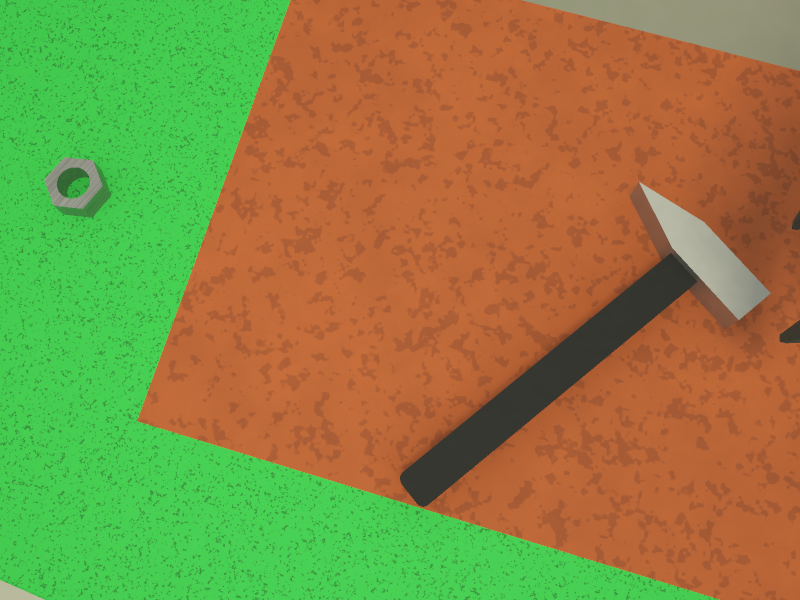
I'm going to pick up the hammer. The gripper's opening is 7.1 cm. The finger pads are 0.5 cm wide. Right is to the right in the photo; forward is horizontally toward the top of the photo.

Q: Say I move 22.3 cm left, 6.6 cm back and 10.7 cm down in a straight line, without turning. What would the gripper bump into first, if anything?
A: The hammer
